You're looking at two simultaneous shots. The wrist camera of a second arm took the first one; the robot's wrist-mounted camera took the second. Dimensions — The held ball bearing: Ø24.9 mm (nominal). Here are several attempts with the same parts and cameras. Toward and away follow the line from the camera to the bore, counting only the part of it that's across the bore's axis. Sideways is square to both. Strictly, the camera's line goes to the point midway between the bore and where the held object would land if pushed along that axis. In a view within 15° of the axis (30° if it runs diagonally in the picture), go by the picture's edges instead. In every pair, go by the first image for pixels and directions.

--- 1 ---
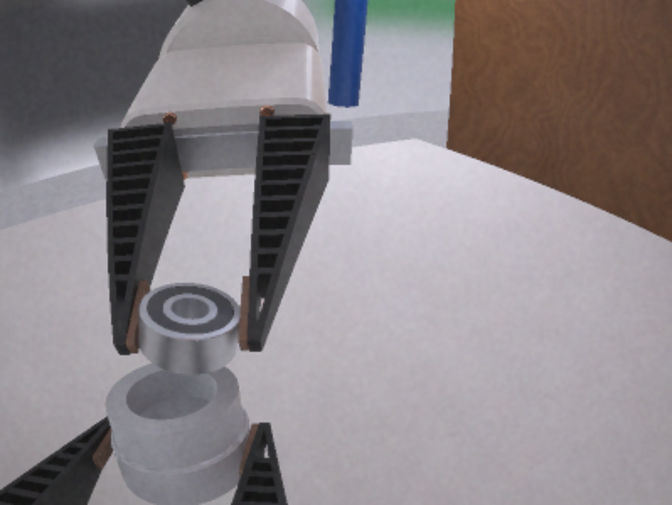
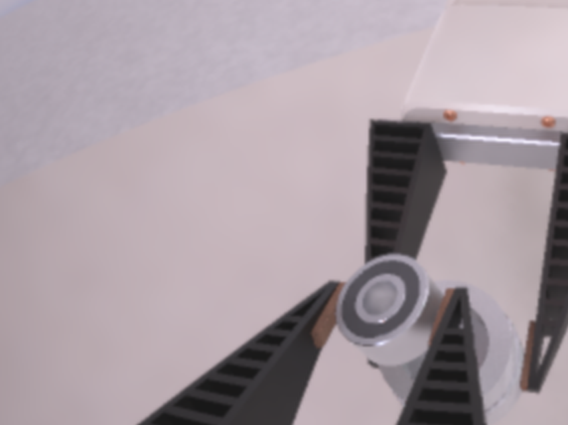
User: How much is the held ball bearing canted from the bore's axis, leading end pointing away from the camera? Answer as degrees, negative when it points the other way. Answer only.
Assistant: +11.1
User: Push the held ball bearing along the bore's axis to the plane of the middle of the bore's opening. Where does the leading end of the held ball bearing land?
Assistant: [196, 392]

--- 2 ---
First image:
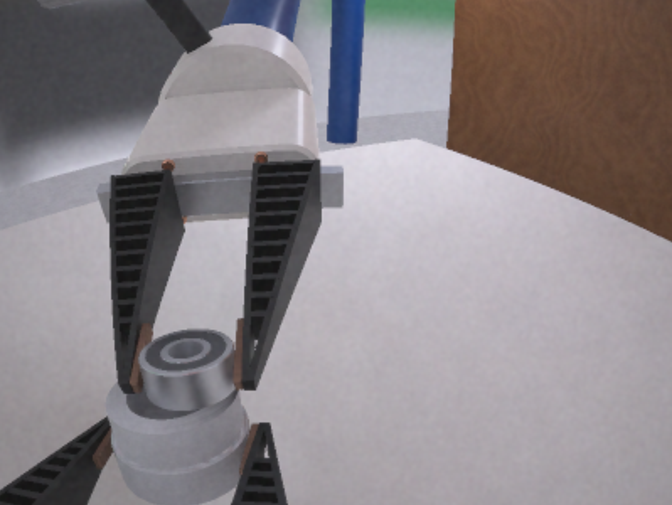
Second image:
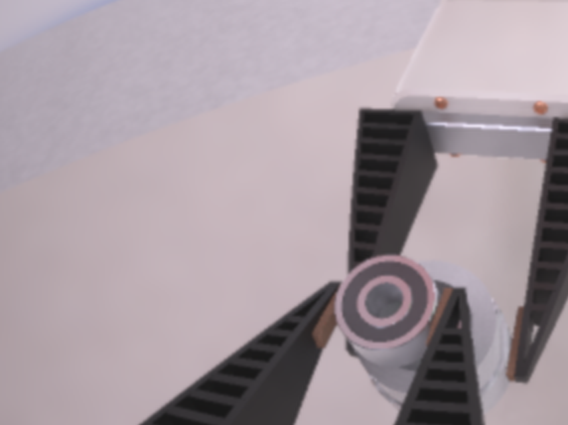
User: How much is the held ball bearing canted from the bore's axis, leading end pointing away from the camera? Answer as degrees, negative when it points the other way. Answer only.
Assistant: -0.6
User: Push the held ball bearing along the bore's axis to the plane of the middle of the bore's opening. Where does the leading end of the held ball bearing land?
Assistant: [193, 390]

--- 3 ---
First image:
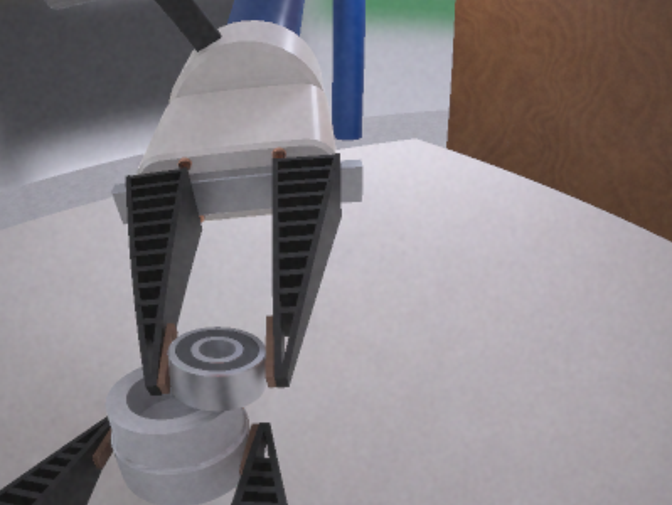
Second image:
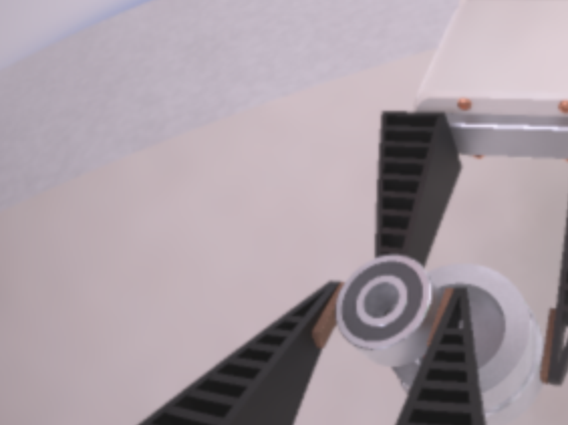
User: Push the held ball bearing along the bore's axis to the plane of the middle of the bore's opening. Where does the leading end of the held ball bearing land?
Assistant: [219, 392]

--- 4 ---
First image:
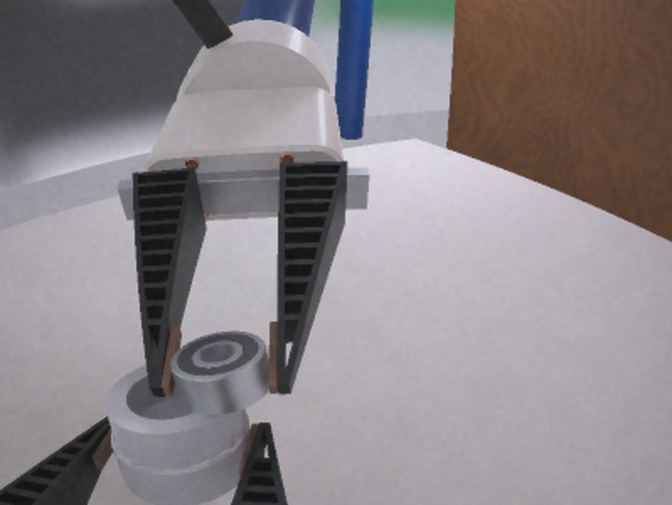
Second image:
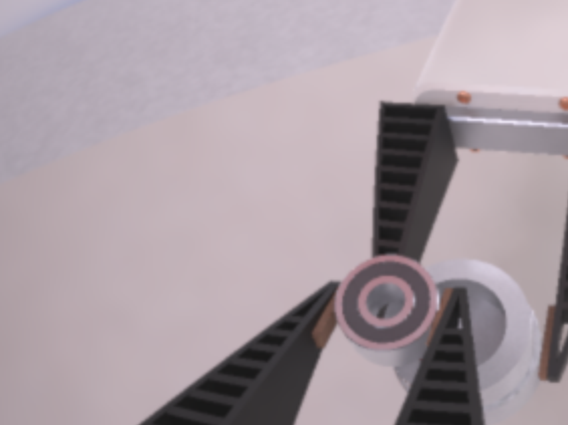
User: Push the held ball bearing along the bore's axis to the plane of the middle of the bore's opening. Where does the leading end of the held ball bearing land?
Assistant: [226, 390]
